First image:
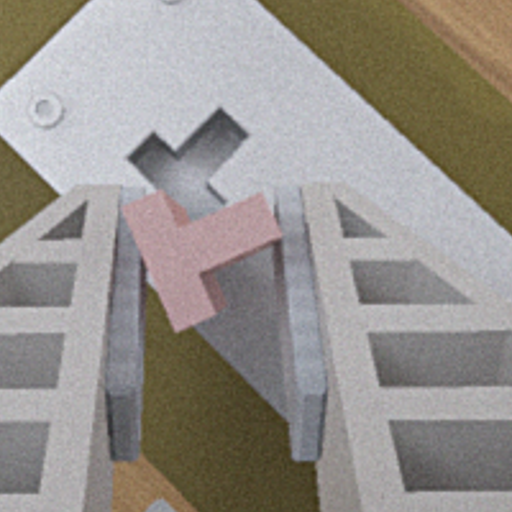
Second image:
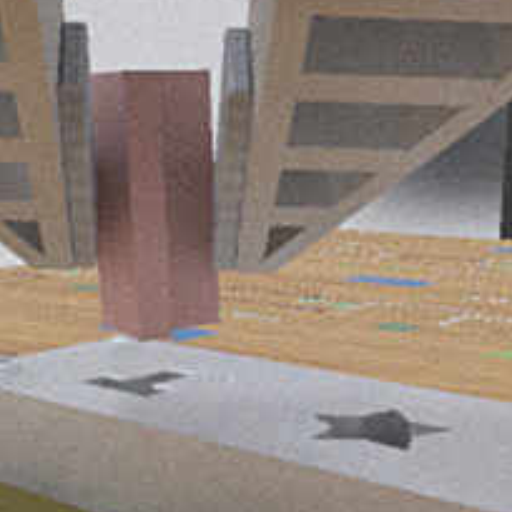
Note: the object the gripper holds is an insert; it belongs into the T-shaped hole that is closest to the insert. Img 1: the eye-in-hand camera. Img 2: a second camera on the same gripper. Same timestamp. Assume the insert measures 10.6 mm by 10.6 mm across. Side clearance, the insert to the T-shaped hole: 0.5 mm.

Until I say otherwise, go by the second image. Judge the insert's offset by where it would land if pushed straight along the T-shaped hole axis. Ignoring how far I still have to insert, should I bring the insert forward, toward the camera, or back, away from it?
I should bring it back.
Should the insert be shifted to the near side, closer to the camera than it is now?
No
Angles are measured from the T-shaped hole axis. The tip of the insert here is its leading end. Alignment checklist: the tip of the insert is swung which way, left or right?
right
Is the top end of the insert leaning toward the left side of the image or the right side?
Left side
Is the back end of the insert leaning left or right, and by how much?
Left, 2°
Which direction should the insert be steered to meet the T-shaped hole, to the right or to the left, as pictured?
It should be steered to the left.
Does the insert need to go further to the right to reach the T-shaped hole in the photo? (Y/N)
N
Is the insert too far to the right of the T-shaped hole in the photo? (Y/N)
Y
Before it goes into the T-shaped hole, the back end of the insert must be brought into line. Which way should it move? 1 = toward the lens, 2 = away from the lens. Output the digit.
2
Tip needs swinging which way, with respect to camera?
Toward the camera.
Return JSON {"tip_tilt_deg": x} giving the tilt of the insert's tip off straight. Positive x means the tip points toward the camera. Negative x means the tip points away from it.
{"tip_tilt_deg": -2}
